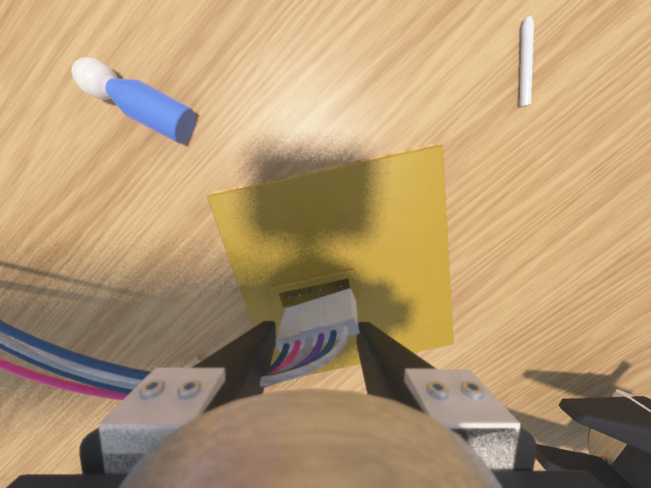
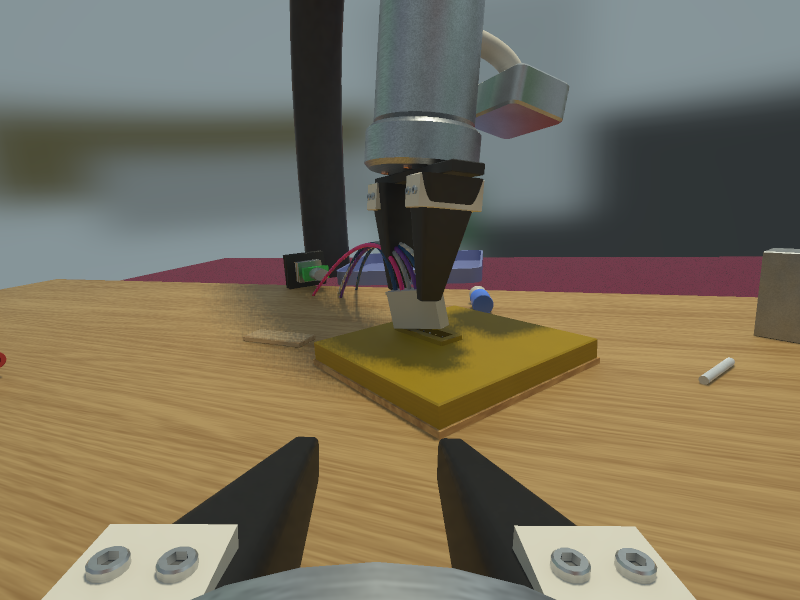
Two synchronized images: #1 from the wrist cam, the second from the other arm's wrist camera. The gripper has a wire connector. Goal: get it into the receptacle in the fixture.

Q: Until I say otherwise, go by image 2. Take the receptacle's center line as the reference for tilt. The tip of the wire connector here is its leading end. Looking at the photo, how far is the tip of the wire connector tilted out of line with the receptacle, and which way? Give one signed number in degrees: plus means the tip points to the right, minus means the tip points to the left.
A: 8°

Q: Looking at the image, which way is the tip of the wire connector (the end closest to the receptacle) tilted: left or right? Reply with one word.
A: right

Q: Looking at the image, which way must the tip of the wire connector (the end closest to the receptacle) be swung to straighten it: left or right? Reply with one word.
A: left

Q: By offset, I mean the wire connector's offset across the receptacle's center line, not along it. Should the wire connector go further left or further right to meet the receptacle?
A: right

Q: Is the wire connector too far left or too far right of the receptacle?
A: left

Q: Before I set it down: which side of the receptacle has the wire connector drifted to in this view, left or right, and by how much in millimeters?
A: Left, 4 millimeters

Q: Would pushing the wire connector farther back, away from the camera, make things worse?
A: No

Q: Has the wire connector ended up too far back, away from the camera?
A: No

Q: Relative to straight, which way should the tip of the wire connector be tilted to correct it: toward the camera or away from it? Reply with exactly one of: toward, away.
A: away

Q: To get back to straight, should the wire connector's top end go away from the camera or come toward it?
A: Toward
